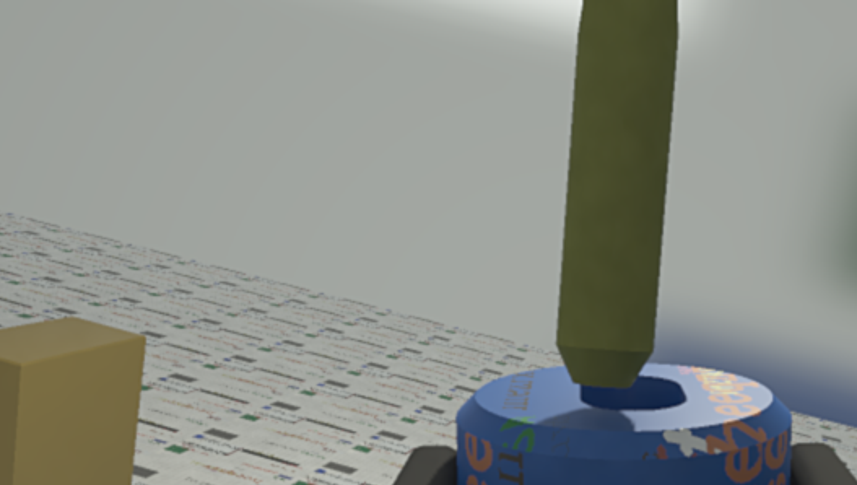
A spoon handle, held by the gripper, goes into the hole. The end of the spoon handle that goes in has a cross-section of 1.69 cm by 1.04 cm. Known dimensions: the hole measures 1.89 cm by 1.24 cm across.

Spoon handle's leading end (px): (601, 383)
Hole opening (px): (631, 391)
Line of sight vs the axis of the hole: 77°
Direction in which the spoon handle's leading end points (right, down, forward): [-0.07, 0.99, 0.08]
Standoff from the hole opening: 2.9 mm
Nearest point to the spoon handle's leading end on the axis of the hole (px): (631, 367)
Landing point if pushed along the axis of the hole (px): (601, 409)
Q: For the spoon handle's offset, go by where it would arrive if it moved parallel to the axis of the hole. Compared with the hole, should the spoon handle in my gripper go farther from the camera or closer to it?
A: It should go farther from the camera.
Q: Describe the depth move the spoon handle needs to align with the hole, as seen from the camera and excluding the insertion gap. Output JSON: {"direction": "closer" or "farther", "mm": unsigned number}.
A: {"direction": "farther", "mm": 8.9}
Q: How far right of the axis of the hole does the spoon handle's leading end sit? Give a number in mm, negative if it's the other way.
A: -3.5
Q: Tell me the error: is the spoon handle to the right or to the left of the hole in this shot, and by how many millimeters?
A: To the left, 3.5 millimeters
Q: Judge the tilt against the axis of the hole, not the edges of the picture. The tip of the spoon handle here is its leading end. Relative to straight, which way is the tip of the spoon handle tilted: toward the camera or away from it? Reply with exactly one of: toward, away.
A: toward
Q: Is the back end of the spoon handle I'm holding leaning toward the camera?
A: No.
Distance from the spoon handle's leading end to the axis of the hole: 9.5 mm
